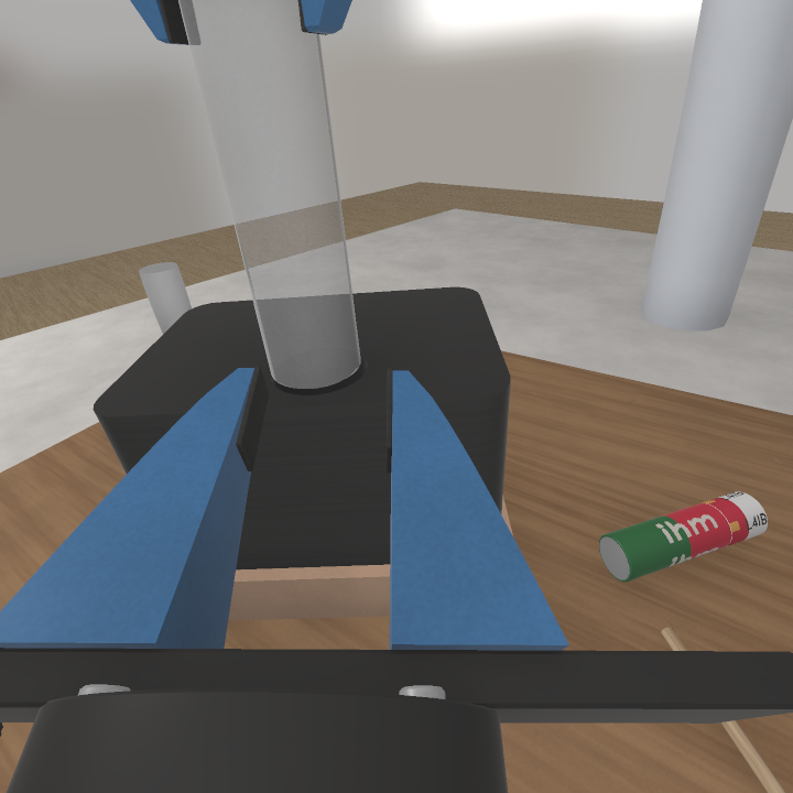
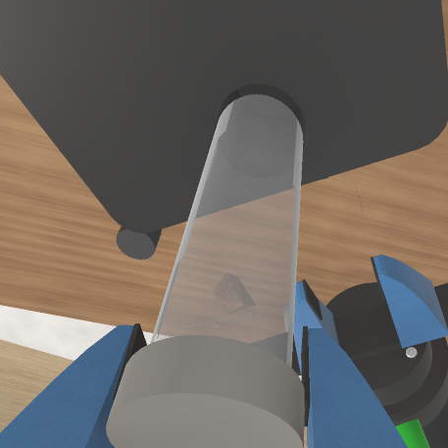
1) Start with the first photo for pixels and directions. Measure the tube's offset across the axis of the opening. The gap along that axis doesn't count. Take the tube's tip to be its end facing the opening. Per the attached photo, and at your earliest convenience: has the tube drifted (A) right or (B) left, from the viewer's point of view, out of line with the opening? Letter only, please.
B
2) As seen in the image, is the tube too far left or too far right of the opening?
Too far left
